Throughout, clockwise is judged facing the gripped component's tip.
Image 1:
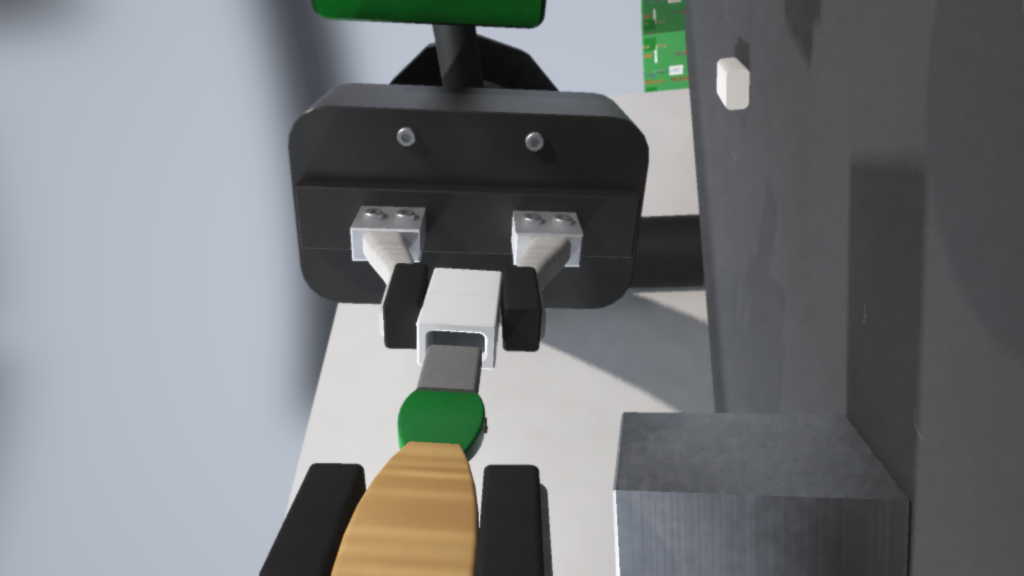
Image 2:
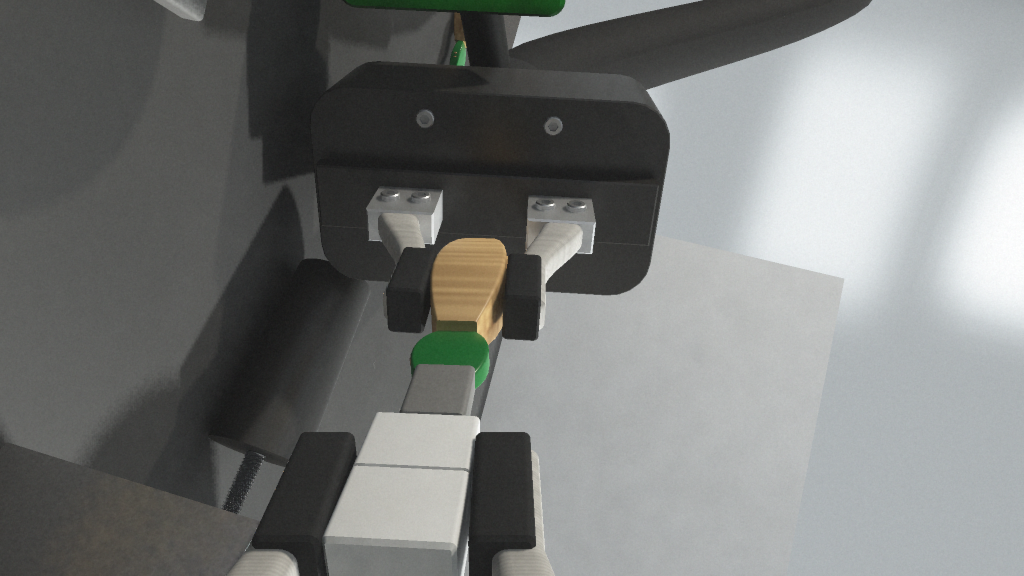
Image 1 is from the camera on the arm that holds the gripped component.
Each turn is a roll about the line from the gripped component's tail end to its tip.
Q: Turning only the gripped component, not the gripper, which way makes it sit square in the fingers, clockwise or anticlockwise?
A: clockwise
